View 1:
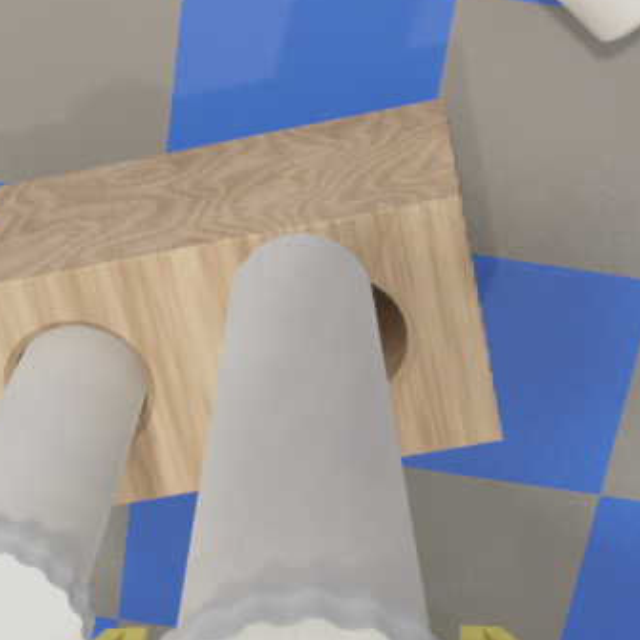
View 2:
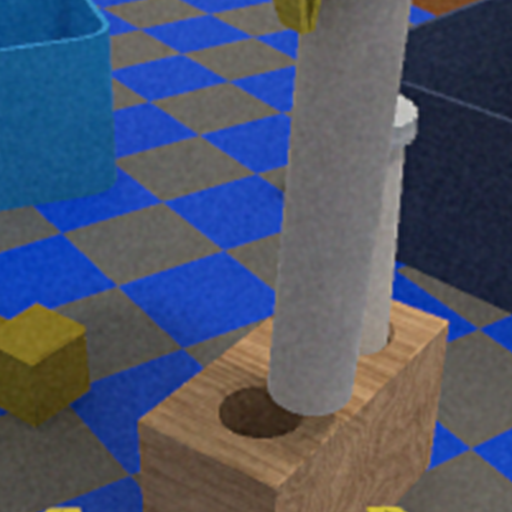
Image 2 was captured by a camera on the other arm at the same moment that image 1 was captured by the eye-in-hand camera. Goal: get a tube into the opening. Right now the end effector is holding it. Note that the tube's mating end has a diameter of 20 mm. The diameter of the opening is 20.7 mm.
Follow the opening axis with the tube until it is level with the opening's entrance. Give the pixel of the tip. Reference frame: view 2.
(308, 419)
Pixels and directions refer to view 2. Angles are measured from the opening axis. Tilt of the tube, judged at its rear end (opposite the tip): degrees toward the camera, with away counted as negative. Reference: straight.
7°
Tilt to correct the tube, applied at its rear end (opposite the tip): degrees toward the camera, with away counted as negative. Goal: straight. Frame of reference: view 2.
-7°
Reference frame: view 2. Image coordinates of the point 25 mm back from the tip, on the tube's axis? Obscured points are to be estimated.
(320, 307)
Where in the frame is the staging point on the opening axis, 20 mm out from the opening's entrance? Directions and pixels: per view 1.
(336, 403)
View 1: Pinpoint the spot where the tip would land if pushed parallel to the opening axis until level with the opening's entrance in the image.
(304, 276)
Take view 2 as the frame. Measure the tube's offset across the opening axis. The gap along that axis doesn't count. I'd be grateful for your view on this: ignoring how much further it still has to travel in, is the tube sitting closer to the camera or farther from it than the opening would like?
closer
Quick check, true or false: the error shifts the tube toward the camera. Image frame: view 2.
True
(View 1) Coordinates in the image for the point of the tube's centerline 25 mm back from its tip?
(301, 356)
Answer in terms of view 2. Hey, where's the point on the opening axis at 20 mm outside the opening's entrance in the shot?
(262, 340)
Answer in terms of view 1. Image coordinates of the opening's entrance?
(339, 343)
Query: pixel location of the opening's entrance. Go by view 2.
(261, 407)
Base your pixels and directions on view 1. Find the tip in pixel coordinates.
(301, 301)
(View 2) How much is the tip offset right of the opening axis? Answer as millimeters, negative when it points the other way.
+11
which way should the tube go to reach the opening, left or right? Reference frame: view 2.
left
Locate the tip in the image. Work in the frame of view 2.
(309, 388)
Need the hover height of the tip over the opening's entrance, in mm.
9
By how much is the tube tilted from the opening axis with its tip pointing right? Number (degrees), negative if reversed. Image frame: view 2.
-3
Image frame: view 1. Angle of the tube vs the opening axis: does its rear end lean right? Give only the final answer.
yes
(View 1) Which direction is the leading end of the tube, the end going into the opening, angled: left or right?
left
